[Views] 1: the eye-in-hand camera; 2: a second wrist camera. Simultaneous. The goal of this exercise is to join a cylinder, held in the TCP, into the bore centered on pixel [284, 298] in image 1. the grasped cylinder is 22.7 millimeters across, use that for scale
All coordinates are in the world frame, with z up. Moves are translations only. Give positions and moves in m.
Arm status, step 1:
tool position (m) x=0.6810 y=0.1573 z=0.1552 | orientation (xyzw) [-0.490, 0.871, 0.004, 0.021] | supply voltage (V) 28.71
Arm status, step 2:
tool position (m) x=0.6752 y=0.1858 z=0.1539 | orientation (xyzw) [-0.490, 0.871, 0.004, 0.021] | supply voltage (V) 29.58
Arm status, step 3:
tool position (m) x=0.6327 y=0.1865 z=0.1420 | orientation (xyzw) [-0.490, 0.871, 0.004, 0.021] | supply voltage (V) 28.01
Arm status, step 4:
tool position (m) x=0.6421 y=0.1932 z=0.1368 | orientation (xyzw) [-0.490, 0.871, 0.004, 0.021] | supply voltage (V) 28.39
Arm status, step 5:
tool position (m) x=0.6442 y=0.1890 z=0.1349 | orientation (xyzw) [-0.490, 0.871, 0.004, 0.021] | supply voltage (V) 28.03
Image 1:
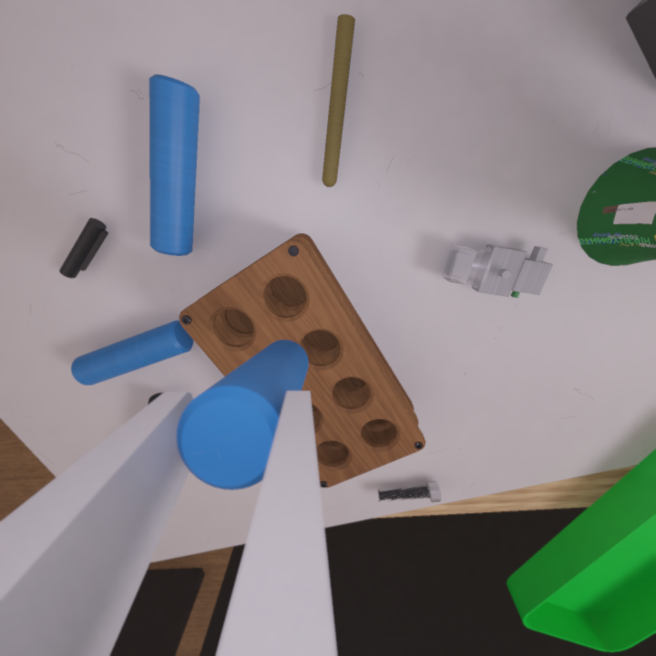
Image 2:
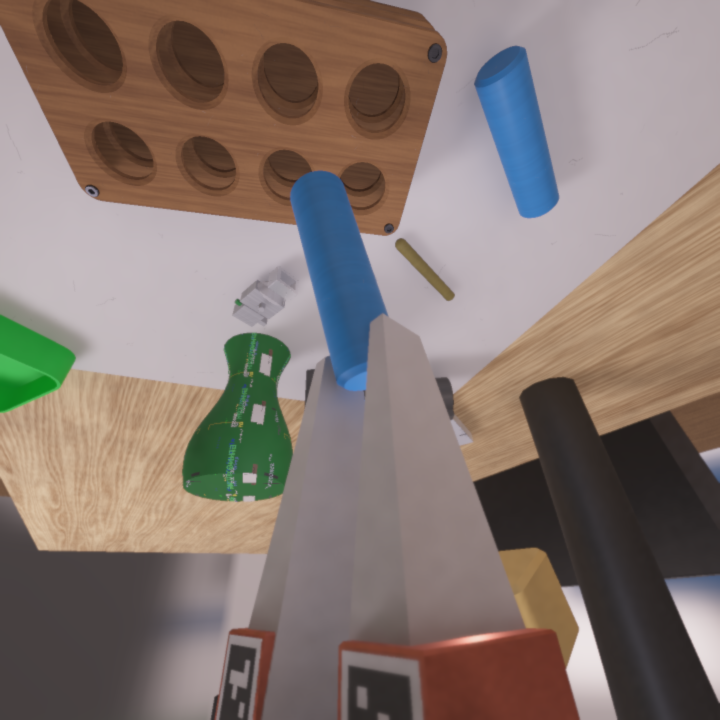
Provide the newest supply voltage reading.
28.03 V

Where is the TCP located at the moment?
x=0.6442 y=0.1890 z=0.1349

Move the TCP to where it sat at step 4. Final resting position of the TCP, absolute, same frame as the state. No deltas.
x=0.6421 y=0.1932 z=0.1368
